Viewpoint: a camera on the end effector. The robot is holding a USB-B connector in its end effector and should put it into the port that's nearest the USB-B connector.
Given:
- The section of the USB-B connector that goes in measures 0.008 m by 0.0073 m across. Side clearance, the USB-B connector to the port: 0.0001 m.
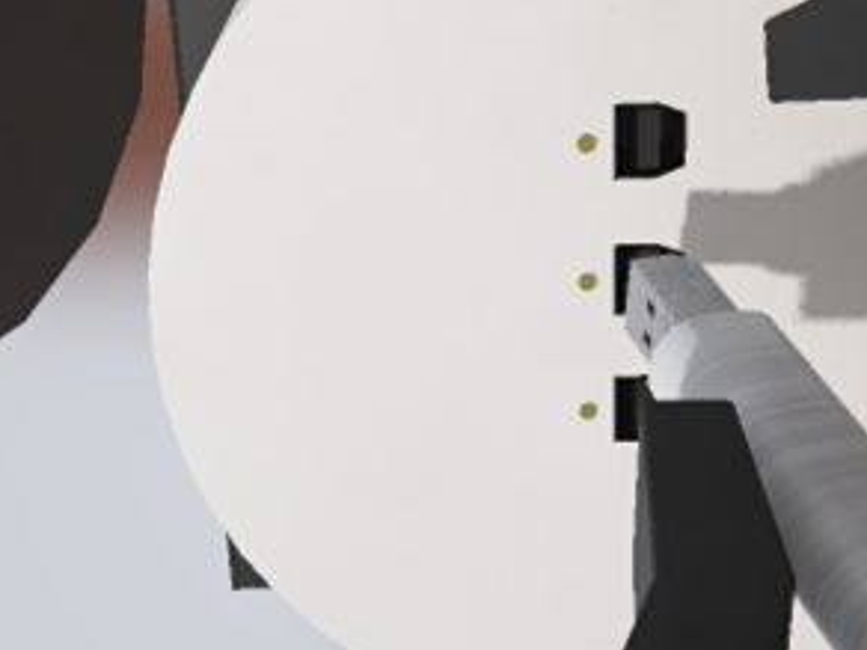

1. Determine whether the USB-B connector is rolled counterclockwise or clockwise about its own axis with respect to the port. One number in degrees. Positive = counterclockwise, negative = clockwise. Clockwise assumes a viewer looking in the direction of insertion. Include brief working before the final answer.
Across its leading end, its midline runs from (626, 293) to (694, 283)
Matched to the port, that would run from (626, 294) to (694, 281)
So it's rolled about 2° clockwise
=> -2
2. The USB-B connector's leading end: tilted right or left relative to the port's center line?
left
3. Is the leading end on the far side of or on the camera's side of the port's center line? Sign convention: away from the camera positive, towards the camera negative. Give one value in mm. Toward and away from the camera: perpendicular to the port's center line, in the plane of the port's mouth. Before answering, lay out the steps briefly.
Leading end at (660, 288), port at (648, 279)
Gap along the axis ≈ 11.8 mm
Pushed straight in, it lands at (647, 246)
Its miss has a component of 31.5 px towards the camera
Scale that way ≈ 8.76 px/mm
Offset = 31.5 / 8.76 = 3.6 mm
=> -3.6
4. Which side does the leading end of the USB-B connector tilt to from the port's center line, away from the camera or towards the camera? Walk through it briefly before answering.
Leading end at (660, 288)
30 mm back along its center line: (800, 470)
If it were straight, that would be at (702, 423)
The difference has a component of 84.4 px away from the camera
At about 10.43 px/mm, that's 84.4 / 10.43 = 8.1 mm
Its back end leans asin(8.1 / 30) = 16° that way, so its leading end points towards the camera
=> towards
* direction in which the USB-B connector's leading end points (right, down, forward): [-0.30, -0.56, 0.78]
